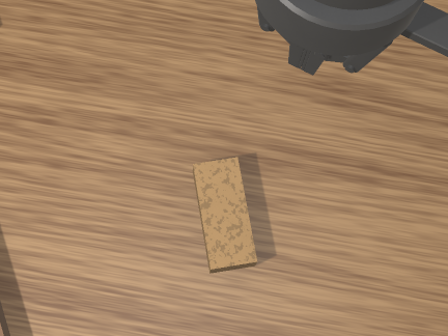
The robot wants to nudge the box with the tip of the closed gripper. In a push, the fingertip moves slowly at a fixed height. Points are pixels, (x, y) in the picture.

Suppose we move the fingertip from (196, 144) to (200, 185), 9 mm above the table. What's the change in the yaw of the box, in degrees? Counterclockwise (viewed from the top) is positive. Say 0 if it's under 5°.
8
